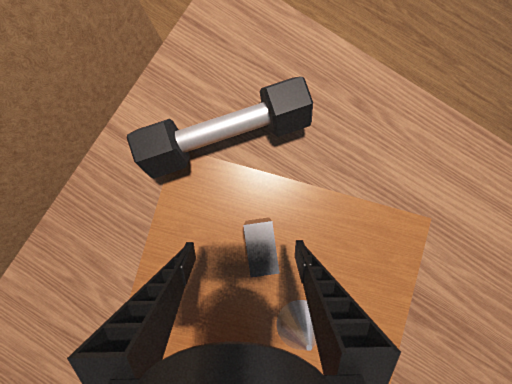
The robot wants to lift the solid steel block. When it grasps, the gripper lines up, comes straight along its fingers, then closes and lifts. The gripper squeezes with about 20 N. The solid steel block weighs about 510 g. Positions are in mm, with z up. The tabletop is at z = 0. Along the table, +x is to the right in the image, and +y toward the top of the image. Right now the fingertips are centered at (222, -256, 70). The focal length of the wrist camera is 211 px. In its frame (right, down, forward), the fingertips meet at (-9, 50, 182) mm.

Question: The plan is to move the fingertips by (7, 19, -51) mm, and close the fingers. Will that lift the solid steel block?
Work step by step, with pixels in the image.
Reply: Open fingertips: (215, 222) and (292, 220)
Their height above the table: 18 mm
Way in: clear.
The fingers overlap it by 33 mm from their tips.
Width at the pads: 31 mm
Once gripped, the pads press on it head-on.
Weight: about 510 g
Center of mass: (260, 244)
The pads can hold that.
Answer: Yes.
